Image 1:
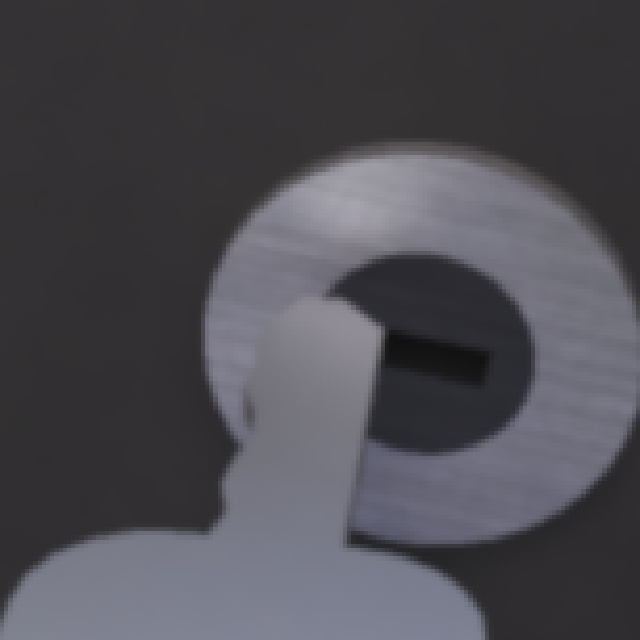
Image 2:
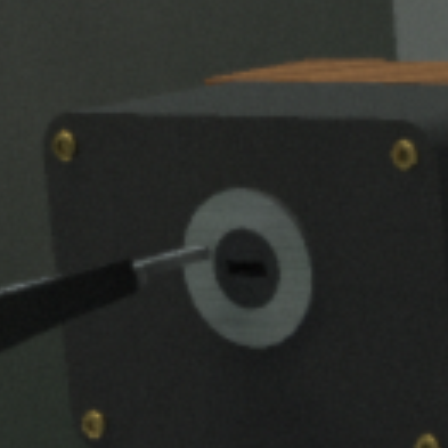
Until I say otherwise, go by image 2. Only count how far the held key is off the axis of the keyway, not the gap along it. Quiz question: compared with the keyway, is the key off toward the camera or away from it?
Away from it
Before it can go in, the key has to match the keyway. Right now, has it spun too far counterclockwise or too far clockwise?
counterclockwise
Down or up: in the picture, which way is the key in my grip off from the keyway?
up
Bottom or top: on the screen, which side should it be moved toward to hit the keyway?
bottom
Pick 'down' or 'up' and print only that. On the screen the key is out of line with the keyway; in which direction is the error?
up
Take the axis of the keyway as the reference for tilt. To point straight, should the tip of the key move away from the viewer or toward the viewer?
toward
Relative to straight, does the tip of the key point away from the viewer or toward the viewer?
away
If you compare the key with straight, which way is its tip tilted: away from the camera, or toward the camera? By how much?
Away from the camera, 2 degrees
